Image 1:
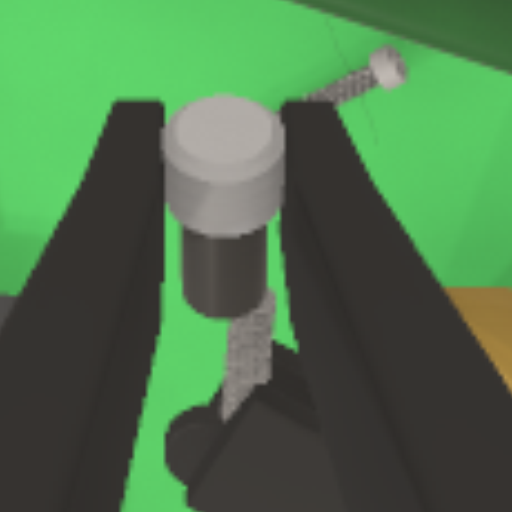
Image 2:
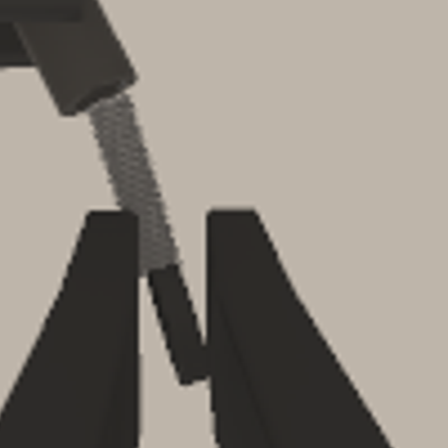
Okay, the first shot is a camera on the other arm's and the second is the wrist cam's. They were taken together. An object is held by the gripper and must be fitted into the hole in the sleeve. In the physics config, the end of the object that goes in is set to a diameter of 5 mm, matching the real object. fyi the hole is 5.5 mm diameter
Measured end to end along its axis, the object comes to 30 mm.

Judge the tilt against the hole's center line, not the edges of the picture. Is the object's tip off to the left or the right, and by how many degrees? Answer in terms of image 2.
The right, 9.6°

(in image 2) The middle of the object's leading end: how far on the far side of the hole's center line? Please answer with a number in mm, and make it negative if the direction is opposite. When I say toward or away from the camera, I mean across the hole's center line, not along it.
-3.2

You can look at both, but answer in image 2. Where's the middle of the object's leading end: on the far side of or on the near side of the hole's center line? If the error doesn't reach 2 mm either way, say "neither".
near side

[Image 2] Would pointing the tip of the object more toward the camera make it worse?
Yes

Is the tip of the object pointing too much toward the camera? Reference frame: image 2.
Yes
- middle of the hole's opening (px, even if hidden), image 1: (224, 287)
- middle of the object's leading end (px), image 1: (254, 296)
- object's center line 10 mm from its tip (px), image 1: (247, 364)
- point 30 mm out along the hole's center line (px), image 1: (224, 448)
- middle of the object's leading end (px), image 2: (108, 102)
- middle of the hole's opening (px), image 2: (99, 95)
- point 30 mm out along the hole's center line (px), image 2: (231, 354)
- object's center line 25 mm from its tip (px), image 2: (182, 337)
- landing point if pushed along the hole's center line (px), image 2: (100, 87)
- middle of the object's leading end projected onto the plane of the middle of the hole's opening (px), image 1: (254, 285)
